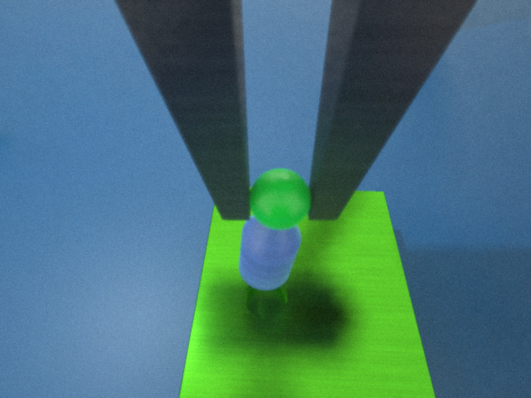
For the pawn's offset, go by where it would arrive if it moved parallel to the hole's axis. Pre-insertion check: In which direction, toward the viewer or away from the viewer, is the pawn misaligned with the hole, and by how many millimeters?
Away from the viewer, 2.1 mm

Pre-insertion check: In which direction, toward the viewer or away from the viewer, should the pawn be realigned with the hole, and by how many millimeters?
Toward the viewer, 2.1 mm

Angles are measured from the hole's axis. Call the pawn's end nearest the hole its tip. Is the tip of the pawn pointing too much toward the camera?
Yes

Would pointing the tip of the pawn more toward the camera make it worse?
Yes

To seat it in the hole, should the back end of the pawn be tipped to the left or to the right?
left

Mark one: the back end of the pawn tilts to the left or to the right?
right

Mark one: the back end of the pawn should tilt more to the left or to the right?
left
